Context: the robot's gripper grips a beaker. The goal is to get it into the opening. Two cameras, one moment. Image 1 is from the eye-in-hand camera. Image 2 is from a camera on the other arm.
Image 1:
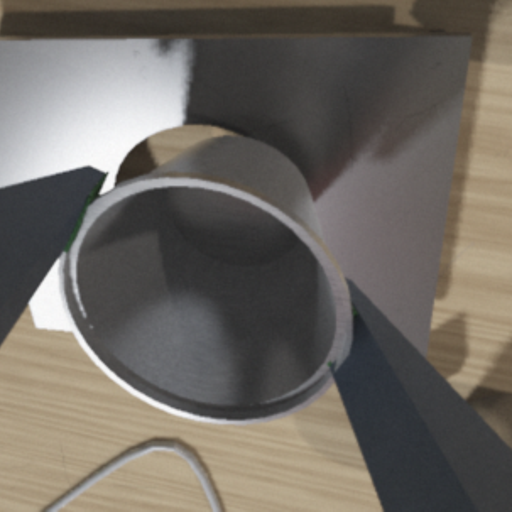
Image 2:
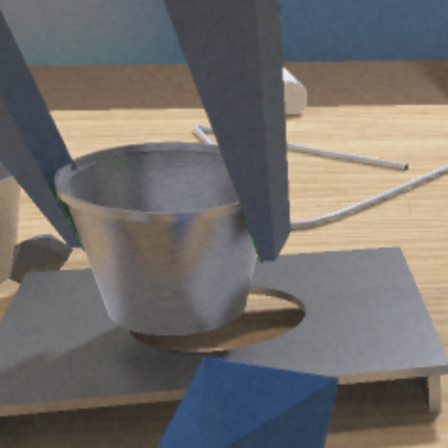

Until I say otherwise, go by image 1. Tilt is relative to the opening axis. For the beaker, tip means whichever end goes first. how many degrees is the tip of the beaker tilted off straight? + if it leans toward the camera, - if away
-4°
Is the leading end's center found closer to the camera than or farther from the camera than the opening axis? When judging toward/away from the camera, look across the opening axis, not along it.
Closer
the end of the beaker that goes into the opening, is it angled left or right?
right
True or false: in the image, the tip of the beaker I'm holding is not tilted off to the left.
True
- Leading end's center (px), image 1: (235, 204)
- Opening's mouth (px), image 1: (202, 207)
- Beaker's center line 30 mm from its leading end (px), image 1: (203, 292)
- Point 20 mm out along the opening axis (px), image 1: (185, 264)
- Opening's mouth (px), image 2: (218, 316)
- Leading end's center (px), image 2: (177, 304)
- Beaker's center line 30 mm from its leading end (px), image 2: (170, 193)
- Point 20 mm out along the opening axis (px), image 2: (210, 244)
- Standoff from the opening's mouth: 0.0065 m
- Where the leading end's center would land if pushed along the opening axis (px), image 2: (180, 328)
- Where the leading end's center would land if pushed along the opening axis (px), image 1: (239, 187)
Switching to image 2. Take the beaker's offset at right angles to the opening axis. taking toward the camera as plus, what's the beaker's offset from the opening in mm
+5.6 mm
